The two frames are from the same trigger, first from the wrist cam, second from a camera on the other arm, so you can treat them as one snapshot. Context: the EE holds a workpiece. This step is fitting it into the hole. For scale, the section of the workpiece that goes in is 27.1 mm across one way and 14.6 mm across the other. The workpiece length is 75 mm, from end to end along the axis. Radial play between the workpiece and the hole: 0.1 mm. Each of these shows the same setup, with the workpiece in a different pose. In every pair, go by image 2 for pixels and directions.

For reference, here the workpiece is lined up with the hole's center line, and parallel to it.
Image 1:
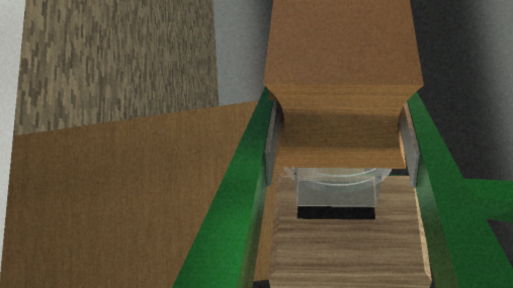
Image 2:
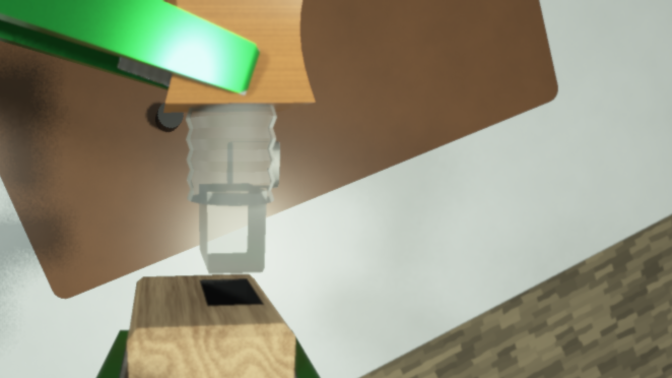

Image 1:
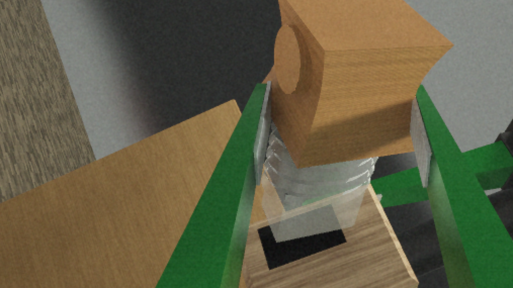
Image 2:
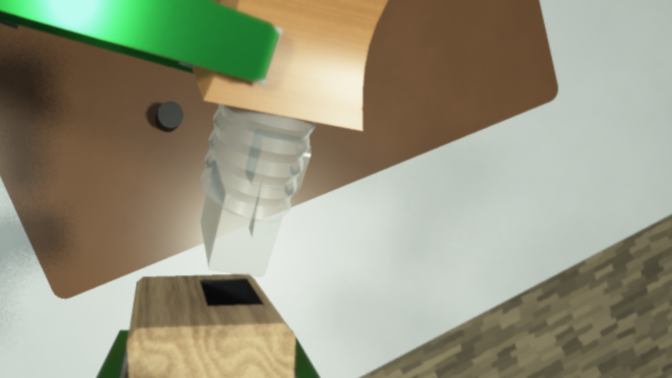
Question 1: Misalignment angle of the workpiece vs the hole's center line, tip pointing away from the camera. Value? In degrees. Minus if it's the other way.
15
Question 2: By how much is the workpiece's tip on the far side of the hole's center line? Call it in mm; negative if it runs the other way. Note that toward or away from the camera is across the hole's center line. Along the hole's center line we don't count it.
-2.2
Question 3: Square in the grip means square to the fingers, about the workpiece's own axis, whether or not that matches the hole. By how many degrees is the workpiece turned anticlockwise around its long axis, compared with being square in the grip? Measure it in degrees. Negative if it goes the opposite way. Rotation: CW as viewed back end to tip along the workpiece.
24
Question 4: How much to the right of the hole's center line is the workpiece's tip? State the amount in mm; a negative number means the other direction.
0.0

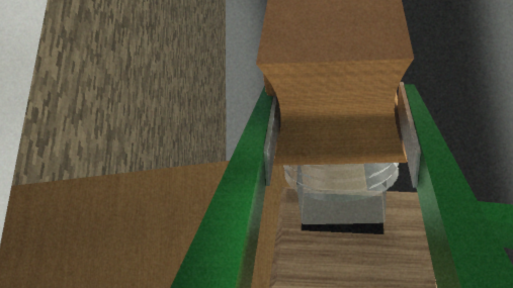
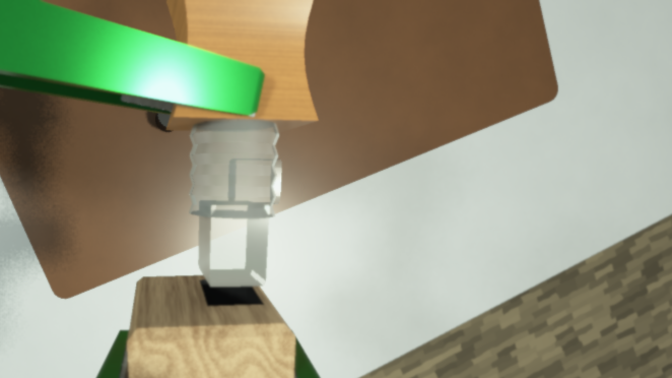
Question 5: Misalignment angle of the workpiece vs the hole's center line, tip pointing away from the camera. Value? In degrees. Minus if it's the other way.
-4
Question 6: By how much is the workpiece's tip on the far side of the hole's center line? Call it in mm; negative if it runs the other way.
0.0
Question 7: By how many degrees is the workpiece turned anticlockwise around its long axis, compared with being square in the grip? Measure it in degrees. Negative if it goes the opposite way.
0
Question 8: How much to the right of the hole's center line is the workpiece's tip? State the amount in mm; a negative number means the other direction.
0.0

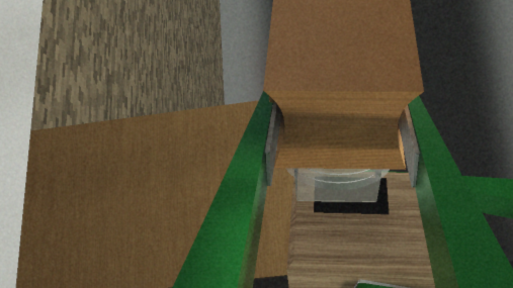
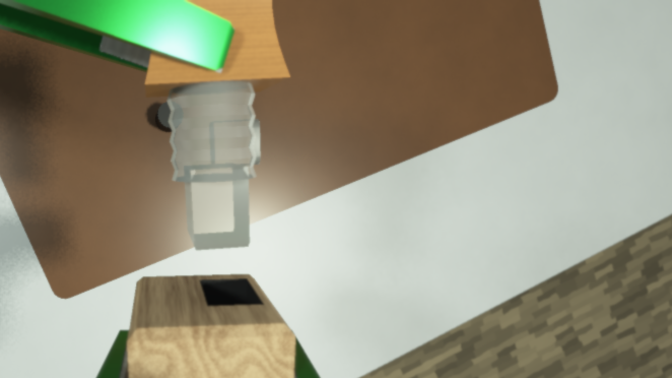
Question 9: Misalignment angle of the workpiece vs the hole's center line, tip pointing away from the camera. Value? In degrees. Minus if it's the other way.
0
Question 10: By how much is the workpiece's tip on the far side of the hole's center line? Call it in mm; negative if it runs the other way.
5.2
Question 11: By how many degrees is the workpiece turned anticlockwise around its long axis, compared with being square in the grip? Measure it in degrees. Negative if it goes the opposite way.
0
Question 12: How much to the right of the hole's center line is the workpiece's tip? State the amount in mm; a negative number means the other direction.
-3.7

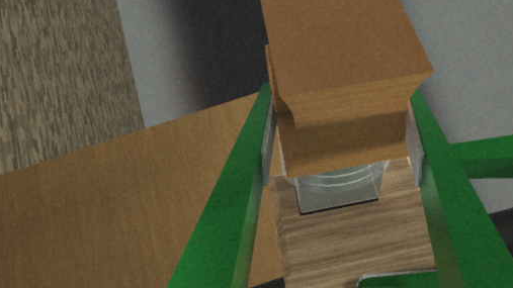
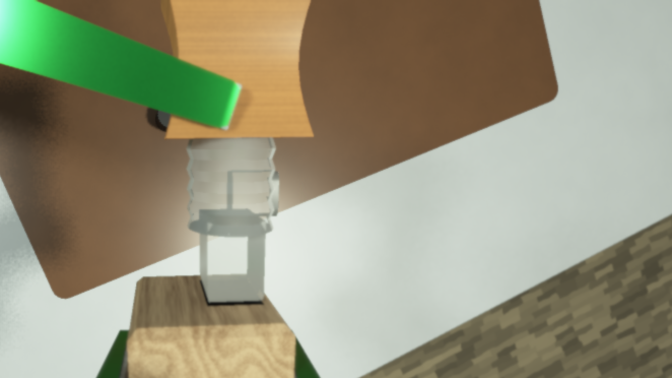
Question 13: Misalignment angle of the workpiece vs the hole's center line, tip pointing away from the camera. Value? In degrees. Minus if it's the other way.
0
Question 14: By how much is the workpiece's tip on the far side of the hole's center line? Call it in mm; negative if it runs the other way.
-0.1
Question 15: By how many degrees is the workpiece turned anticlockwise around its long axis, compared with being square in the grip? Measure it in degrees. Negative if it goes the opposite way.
13
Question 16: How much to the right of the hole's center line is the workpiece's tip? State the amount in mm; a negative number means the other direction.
0.0

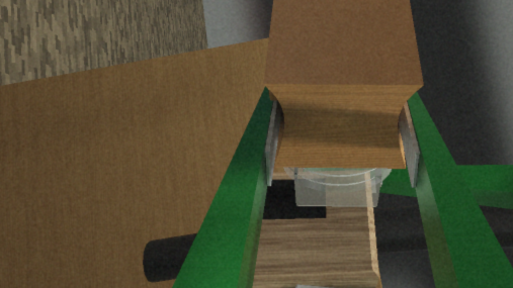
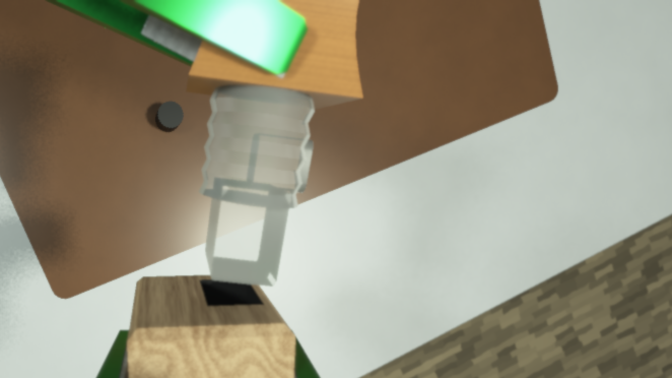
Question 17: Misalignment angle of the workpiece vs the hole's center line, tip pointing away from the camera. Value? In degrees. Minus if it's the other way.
-1
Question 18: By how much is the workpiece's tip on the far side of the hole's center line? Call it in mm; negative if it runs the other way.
-17.3
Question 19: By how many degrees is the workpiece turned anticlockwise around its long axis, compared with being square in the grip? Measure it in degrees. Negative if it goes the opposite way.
0
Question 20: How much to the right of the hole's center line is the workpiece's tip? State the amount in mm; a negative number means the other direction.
1.9
